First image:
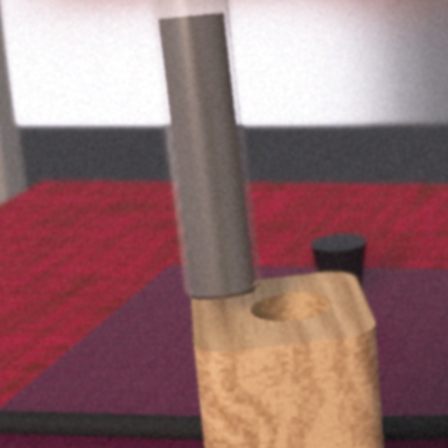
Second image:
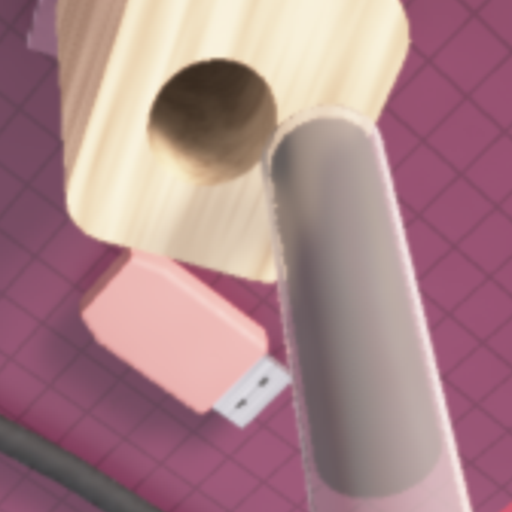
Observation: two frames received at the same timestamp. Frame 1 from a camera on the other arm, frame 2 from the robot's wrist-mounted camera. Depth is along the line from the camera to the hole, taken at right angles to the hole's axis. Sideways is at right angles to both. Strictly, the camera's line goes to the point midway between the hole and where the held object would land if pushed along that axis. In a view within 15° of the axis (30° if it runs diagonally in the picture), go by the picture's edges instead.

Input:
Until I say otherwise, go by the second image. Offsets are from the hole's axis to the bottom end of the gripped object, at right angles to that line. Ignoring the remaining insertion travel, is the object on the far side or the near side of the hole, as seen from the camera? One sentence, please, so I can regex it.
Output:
It is on the far side.

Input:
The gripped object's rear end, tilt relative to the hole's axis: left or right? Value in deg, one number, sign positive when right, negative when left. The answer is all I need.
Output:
-4

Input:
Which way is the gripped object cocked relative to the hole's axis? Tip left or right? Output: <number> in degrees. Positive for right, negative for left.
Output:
4

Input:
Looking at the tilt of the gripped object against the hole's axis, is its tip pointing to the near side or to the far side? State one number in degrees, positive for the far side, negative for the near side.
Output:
-7

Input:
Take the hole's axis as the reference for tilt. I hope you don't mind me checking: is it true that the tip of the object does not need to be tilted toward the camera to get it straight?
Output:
Yes
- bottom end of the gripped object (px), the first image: (223, 292)
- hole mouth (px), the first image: (291, 306)
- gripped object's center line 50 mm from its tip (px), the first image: (193, 36)
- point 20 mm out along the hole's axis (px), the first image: (283, 210)
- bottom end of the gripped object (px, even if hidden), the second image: (320, 155)
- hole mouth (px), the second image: (212, 123)
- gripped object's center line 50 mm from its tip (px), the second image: (372, 427)
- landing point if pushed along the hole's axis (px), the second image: (314, 138)
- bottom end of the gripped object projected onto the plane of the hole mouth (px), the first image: (226, 316)
